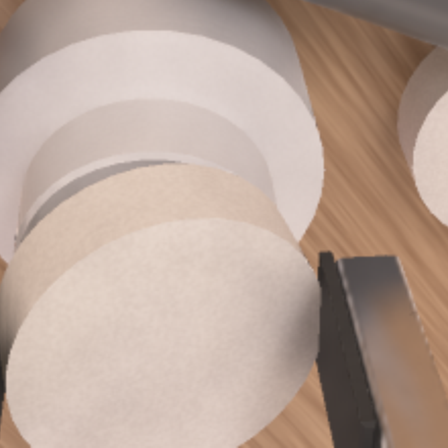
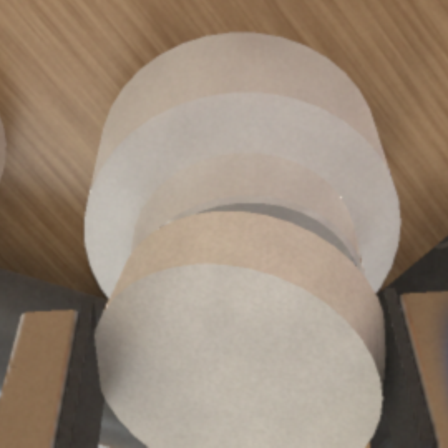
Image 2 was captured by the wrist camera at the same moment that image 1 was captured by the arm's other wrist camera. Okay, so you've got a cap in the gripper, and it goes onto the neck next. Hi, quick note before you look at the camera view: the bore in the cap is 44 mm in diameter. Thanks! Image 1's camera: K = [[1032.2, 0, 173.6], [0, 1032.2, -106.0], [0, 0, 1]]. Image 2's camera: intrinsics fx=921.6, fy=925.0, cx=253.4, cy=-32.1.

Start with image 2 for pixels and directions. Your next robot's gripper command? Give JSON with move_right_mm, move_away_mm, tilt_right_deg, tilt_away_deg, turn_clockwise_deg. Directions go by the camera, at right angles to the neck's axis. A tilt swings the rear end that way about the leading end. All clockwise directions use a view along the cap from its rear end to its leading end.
{"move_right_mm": -0.2, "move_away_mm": 0.3, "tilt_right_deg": 13, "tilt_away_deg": -3, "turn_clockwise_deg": 0}
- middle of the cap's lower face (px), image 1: (149, 292)
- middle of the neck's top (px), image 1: (149, 264)
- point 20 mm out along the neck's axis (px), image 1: (152, 370)
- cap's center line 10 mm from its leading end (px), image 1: (166, 341)
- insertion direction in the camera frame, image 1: [-0.04, -0.42, 0.91]
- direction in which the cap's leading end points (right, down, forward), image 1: [-0.27, -0.35, 0.90]
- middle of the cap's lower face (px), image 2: (248, 322)
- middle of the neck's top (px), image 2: (246, 301)
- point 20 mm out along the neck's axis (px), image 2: (251, 389)
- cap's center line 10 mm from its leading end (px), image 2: (237, 368)
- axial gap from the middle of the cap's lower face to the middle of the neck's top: 5.5 mm
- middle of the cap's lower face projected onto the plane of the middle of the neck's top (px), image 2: (247, 299)
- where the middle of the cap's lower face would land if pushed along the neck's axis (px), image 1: (148, 265)
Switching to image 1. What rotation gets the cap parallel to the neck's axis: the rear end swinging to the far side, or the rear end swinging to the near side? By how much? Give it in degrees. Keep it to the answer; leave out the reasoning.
3 degrees to the far side
